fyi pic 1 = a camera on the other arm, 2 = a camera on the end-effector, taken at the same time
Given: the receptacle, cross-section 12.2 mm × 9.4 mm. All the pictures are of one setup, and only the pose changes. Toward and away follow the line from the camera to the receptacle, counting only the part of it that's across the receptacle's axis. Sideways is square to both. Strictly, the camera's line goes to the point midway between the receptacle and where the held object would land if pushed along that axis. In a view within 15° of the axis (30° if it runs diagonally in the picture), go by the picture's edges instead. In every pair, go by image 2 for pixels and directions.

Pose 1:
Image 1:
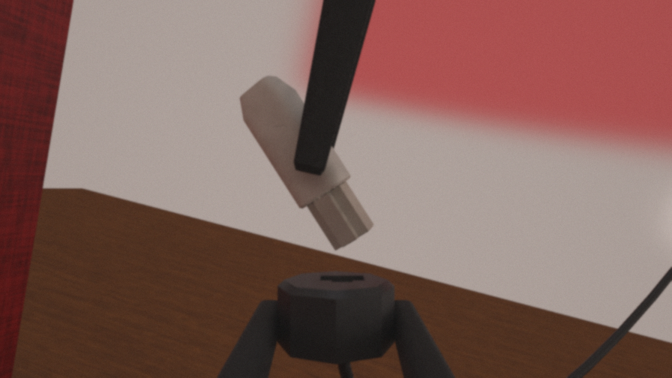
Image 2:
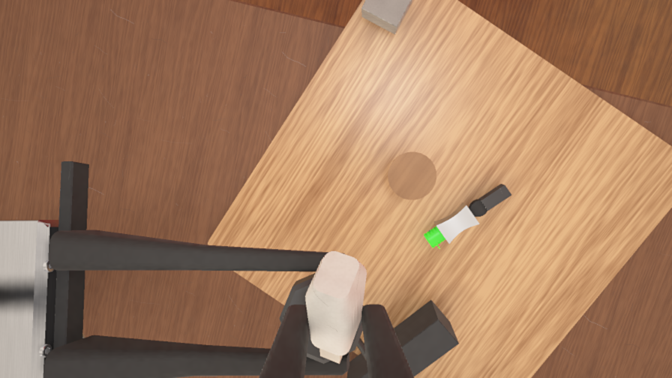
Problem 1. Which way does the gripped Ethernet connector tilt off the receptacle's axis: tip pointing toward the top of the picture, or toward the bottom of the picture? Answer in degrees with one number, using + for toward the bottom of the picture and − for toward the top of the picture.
33

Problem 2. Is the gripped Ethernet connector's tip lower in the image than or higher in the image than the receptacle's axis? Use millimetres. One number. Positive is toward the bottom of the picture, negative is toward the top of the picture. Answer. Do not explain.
4

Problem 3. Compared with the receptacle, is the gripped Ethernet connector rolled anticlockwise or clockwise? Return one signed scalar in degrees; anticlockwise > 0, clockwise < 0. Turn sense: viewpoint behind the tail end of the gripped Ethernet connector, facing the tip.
-22

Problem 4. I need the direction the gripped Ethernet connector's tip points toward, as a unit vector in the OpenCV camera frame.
[0.00, 0.60, 0.80]

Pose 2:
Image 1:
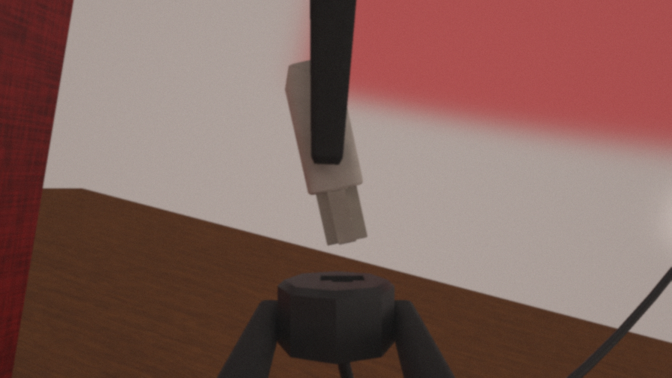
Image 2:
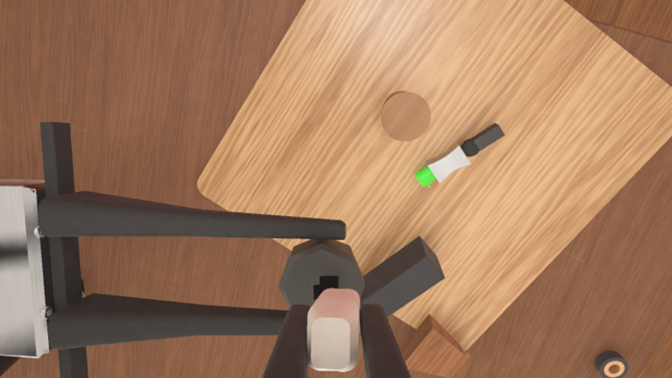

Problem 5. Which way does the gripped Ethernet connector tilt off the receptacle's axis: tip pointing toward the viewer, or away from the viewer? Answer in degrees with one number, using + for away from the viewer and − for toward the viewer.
13

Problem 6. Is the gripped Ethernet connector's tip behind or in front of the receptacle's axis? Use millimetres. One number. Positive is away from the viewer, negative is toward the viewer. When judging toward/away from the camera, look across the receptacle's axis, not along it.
2

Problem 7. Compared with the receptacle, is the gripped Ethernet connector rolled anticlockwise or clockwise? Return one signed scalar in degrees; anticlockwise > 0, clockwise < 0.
-1

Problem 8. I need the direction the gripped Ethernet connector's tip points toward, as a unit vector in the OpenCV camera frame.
[0.07, 0.10, 0.99]

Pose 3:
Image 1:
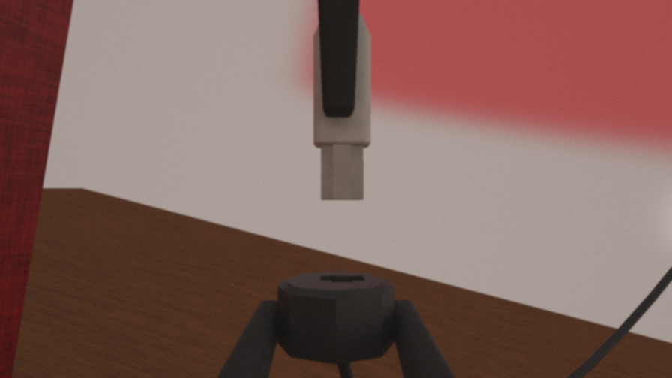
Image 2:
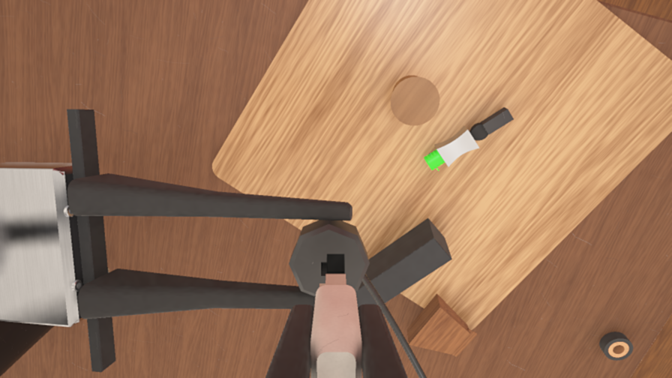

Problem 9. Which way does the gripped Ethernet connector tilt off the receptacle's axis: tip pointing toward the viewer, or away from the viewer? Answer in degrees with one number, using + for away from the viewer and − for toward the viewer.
0

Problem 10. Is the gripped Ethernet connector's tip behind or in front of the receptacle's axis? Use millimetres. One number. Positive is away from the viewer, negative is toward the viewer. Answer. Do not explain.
0

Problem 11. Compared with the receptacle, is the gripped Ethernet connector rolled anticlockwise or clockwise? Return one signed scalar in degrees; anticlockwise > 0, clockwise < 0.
0

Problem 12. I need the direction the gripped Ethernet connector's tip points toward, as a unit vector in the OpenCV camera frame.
[0.00, -0.15, 0.99]

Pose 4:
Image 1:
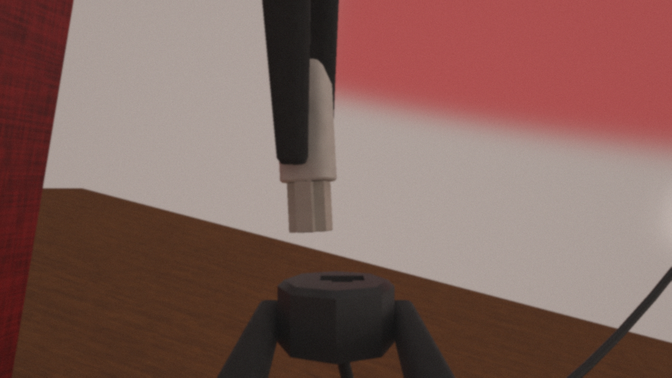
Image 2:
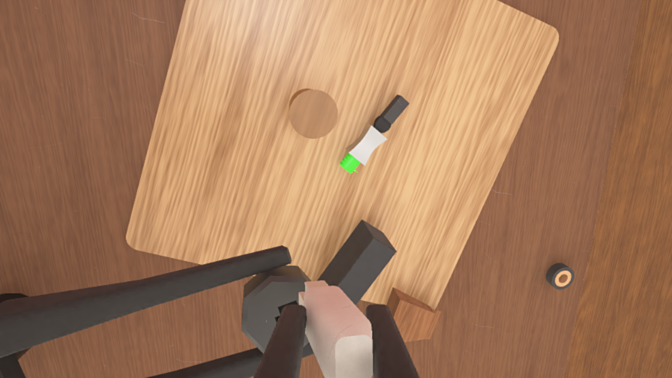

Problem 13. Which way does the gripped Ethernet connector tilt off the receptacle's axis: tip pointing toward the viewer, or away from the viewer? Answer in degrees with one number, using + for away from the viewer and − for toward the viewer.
3

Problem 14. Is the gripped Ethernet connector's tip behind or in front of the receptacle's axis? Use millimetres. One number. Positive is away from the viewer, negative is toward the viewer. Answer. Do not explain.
-9

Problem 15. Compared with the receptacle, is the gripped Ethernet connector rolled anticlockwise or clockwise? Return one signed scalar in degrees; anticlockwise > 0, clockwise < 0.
-16

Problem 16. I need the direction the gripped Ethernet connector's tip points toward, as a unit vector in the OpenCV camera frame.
[-0.22, -0.04, 0.97]

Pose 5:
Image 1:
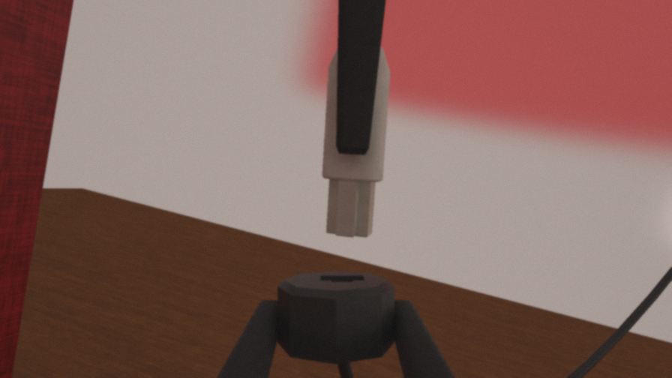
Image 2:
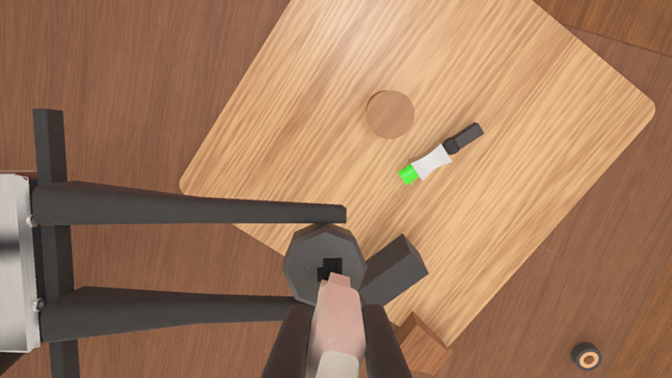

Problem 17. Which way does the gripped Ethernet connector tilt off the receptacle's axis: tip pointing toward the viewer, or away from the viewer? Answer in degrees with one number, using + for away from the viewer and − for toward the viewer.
-2

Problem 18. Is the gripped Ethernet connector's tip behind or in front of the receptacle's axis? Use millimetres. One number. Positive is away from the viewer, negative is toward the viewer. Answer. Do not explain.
2

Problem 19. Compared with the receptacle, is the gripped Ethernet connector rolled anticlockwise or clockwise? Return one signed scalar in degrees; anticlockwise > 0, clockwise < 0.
-15

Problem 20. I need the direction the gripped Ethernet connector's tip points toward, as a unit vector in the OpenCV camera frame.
[0.00, -0.15, 0.99]

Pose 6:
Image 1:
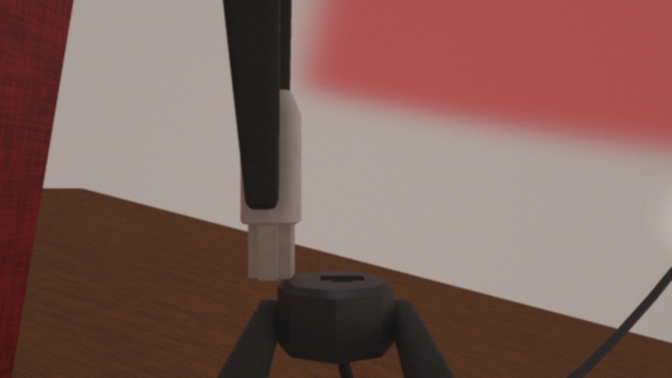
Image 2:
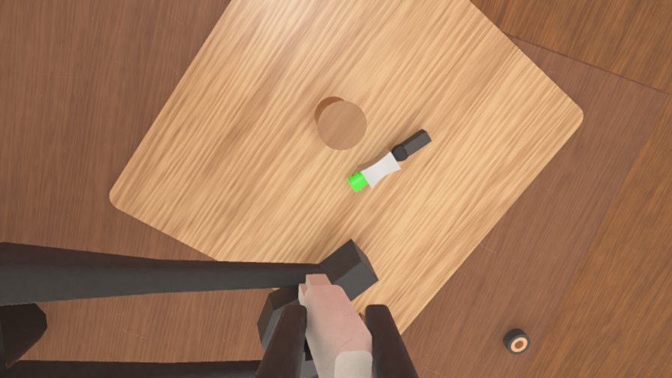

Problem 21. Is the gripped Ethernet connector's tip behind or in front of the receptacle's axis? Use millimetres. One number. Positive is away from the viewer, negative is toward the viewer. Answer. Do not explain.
-18

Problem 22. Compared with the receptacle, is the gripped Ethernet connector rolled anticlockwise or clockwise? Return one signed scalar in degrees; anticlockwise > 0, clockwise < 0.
-4

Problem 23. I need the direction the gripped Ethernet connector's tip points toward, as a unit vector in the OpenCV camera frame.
[-0.22, -0.15, 0.96]
